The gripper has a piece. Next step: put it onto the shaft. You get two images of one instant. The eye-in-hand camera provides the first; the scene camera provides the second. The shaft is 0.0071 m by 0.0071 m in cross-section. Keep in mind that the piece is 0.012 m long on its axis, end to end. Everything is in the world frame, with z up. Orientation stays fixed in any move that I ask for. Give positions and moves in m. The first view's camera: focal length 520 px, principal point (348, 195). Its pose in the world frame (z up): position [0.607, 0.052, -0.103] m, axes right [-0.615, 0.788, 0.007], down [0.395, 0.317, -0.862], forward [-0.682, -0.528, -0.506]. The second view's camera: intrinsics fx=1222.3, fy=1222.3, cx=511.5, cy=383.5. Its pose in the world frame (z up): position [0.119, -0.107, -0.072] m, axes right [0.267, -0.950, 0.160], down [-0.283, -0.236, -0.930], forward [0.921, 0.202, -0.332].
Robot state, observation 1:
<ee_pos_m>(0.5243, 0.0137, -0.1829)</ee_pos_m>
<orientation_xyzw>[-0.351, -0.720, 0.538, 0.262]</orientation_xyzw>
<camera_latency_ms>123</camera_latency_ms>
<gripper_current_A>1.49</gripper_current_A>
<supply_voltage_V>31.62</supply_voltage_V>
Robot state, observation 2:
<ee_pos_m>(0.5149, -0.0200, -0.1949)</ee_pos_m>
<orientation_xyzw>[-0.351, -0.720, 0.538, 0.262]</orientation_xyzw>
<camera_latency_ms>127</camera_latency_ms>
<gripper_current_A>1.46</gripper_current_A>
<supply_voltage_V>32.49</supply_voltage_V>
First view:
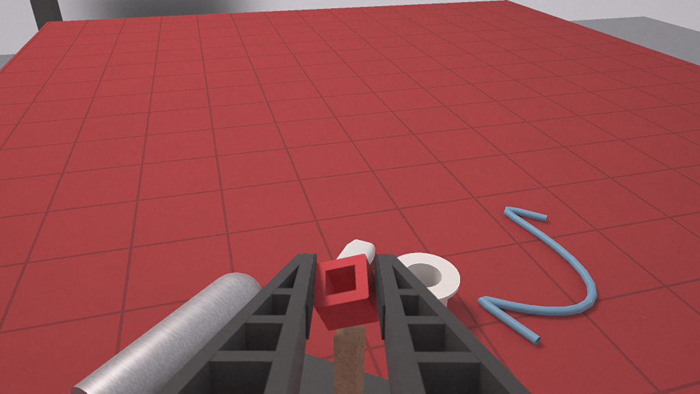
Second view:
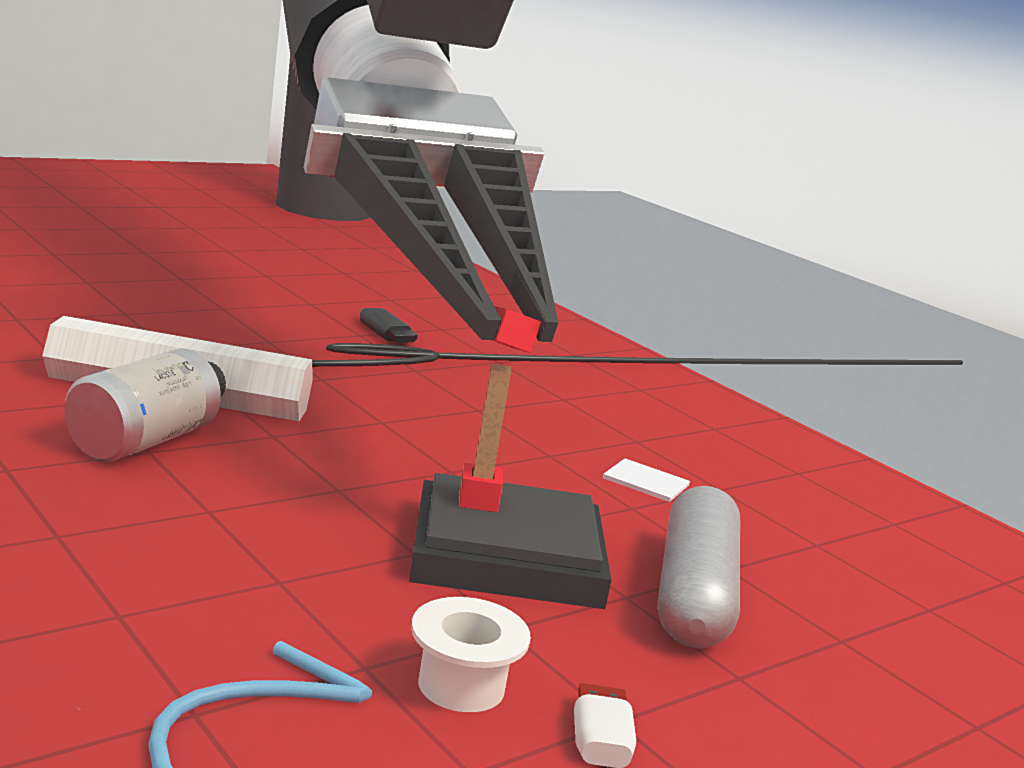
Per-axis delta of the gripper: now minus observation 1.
(-0.0094, -0.0337, -0.0120)

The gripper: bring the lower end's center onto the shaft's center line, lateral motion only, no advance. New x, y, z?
(0.5162, -0.0198, -0.1949)

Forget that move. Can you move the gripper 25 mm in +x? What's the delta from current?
(0.0250, 0.0000, 0.0000)
